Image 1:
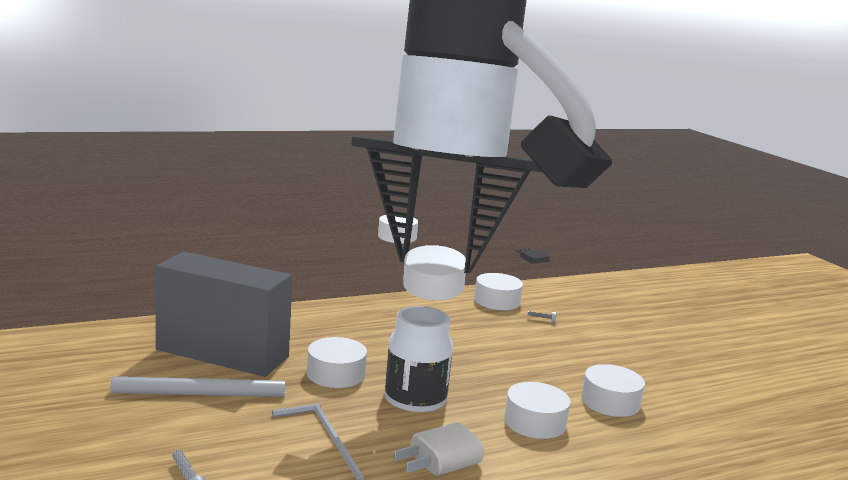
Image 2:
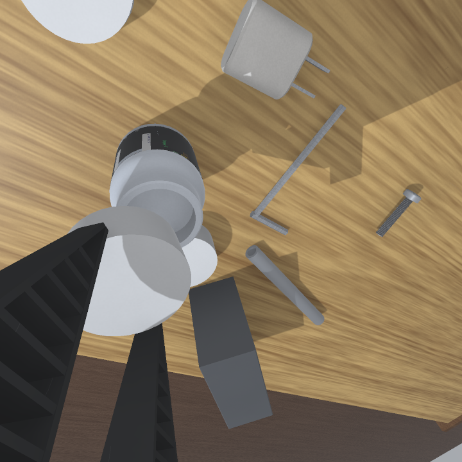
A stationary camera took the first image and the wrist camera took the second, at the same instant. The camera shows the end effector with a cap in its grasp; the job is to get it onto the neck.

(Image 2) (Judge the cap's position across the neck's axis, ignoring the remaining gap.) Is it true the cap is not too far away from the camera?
No
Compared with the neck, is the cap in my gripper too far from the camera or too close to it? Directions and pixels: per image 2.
It's too far from the camera.
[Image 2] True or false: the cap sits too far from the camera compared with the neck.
True
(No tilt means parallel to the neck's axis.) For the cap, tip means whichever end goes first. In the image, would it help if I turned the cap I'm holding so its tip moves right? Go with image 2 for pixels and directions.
Yes
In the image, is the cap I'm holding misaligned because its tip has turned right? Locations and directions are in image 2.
No
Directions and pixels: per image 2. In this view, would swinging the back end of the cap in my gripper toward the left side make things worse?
No
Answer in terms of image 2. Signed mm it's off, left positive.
13.4 mm
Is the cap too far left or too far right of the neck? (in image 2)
left
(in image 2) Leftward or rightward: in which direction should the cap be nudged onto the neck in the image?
Rightward
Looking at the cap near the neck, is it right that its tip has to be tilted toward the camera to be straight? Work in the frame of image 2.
Yes
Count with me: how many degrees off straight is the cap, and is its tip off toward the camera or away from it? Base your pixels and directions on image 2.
4 degrees, away from the camera.
